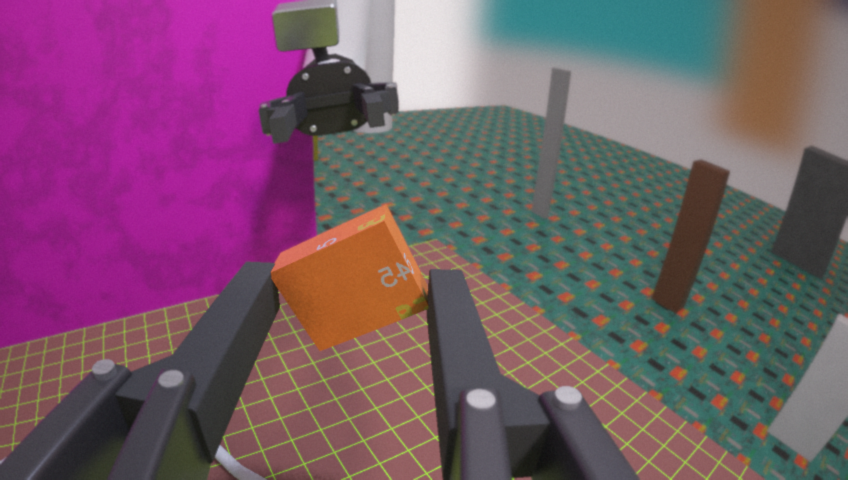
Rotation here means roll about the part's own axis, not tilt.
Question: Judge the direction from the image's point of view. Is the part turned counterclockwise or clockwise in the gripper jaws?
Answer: counterclockwise
